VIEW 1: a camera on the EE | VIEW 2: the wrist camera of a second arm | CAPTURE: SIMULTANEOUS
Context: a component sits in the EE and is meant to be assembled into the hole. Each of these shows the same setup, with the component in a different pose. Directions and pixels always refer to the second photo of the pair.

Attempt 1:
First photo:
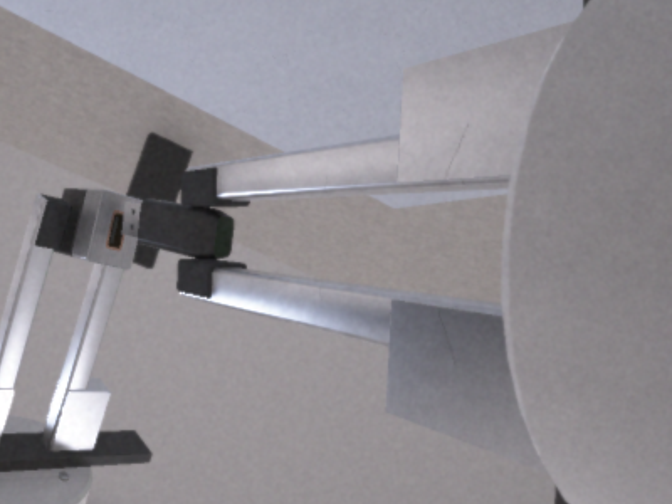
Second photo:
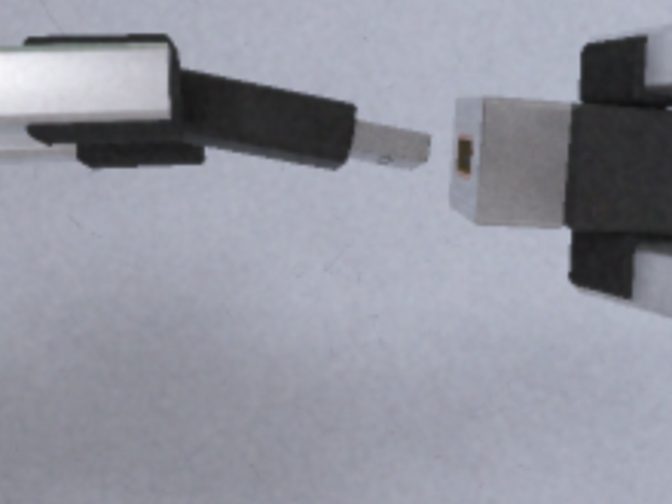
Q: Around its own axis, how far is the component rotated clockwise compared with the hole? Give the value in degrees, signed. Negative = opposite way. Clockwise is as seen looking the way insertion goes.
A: -10.6

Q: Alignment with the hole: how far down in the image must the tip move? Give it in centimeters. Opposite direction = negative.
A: 0.00
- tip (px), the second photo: (422, 153)
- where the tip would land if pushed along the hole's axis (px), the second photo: (459, 155)
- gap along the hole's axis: 0.59 cm

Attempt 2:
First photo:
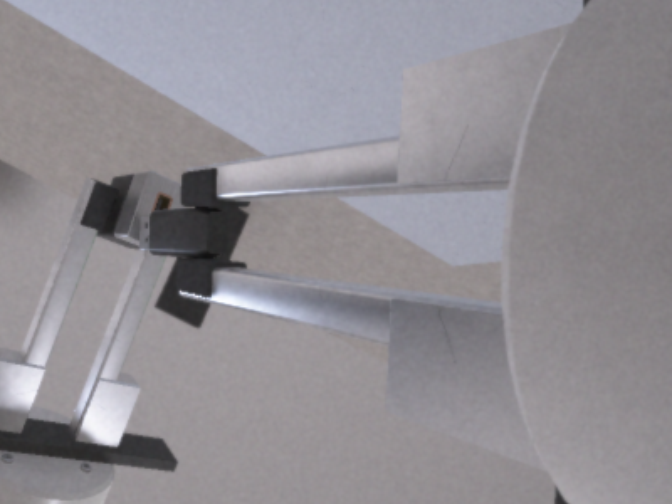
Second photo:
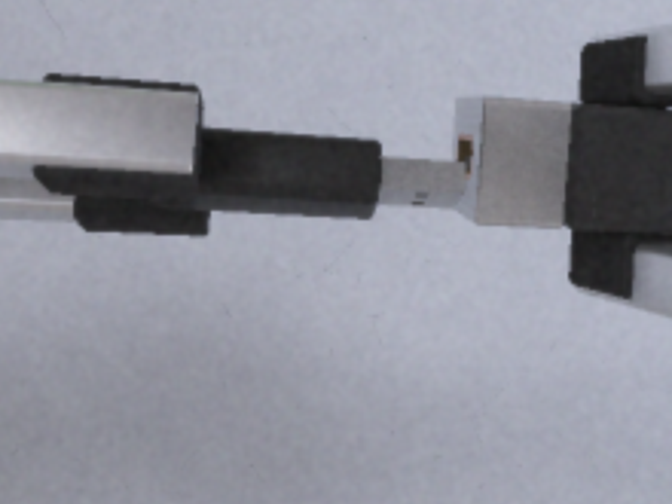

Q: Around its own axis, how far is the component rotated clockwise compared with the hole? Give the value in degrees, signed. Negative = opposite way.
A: -17.5

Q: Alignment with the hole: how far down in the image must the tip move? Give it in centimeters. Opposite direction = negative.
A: -0.46
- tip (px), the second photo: (459, 186)
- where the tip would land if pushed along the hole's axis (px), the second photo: (473, 187)
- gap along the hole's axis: 0.21 cm

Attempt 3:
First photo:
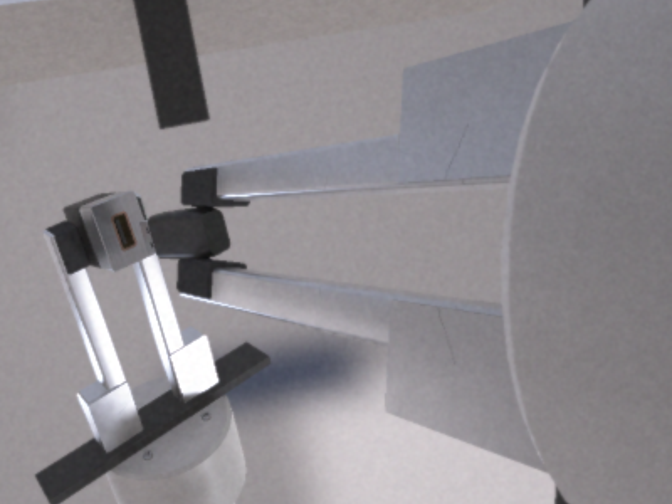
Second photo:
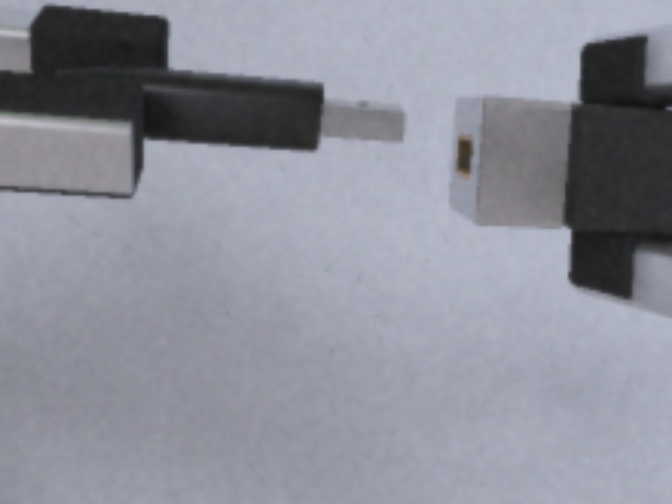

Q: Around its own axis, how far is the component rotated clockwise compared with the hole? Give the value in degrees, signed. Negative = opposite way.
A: 5.3

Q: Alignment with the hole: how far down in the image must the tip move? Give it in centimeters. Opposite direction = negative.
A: 0.44
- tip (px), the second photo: (402, 123)
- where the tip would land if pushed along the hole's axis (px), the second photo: (470, 128)
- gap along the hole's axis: 1.02 cm

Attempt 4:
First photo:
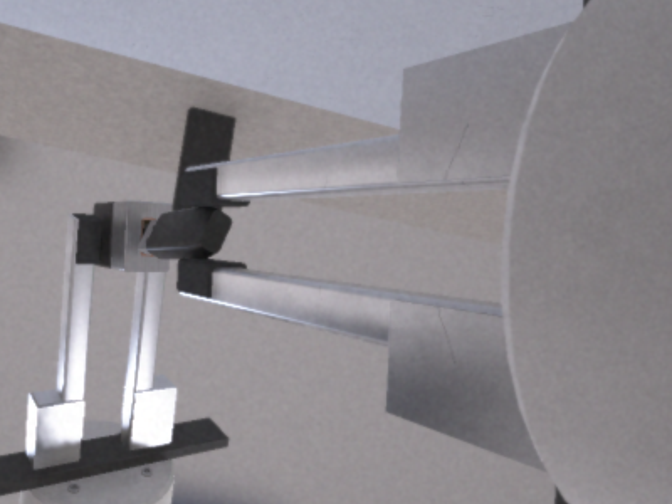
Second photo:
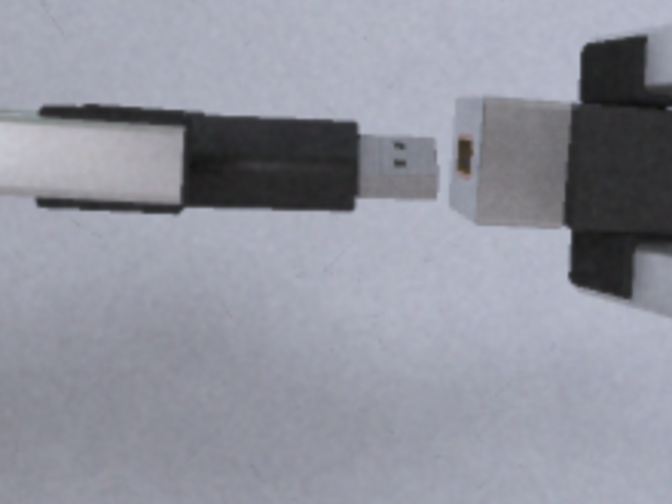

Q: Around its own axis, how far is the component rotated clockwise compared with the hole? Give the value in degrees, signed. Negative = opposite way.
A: 27.2

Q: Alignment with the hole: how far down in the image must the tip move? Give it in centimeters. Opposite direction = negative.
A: -0.21
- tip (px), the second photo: (435, 168)
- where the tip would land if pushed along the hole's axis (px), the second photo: (463, 170)
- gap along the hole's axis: 0.43 cm
